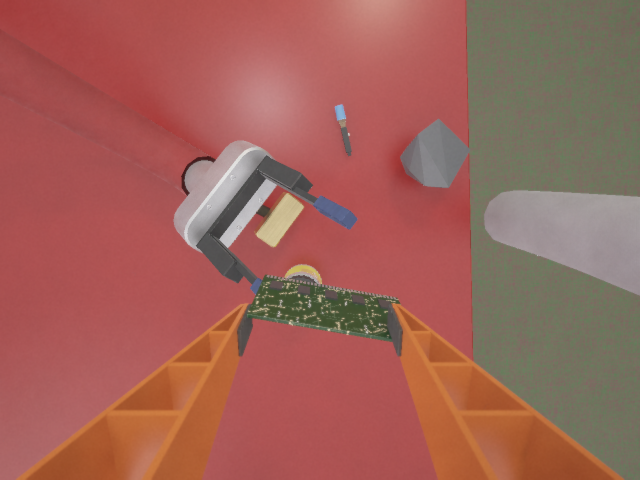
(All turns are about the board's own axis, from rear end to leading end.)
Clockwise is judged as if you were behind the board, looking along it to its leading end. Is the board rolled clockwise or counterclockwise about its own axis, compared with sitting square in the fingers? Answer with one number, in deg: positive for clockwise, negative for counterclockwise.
11
